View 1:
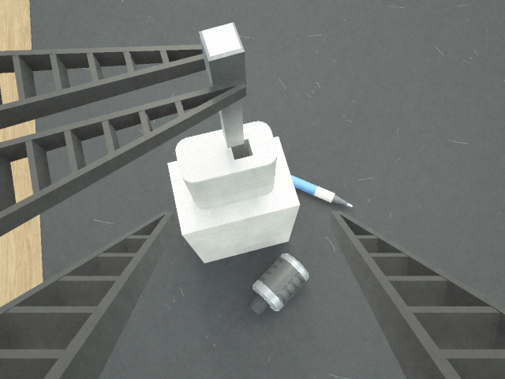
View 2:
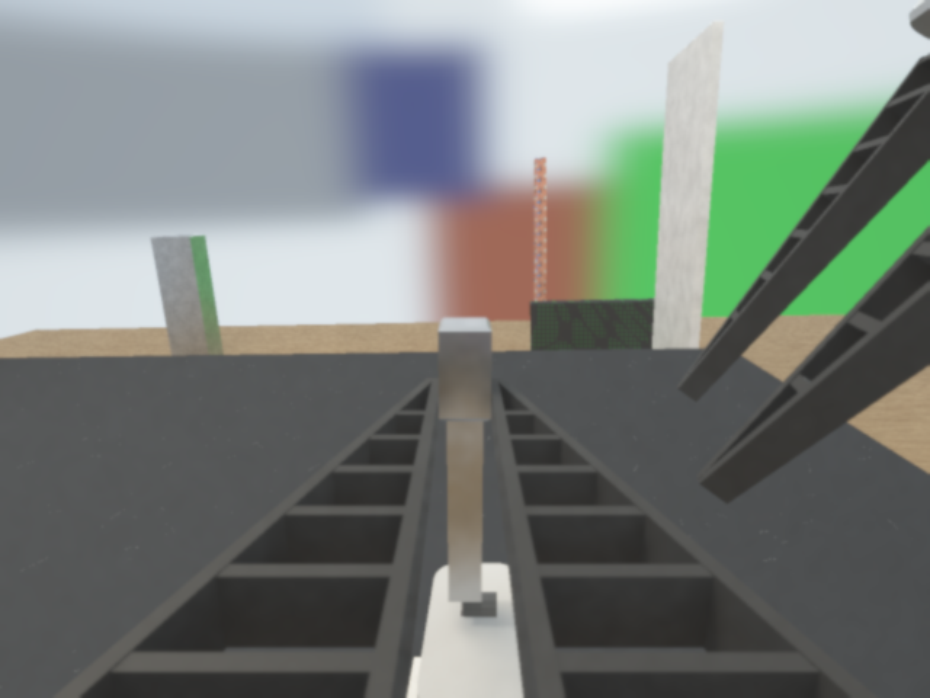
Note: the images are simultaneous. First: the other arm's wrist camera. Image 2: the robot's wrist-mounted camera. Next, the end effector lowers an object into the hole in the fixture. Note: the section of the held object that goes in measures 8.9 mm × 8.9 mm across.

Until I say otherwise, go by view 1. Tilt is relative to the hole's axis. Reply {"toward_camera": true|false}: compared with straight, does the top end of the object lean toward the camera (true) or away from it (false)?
{"toward_camera": true}

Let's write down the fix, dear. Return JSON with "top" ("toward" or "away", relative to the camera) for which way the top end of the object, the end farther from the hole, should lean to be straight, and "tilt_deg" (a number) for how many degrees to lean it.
{"top": "away", "tilt_deg": 2}

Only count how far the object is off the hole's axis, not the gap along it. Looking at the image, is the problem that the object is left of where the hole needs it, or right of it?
It's left of it.

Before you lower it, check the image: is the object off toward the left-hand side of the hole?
Yes

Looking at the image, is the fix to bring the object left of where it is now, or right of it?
The fix is to bring it right.

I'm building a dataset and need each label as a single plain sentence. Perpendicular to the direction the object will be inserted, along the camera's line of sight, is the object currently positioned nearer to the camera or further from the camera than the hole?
It is positioned further from the camera.

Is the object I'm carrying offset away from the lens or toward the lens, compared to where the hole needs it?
It's offset away from the lens.

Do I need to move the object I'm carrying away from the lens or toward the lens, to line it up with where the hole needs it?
I need to move it toward the lens.
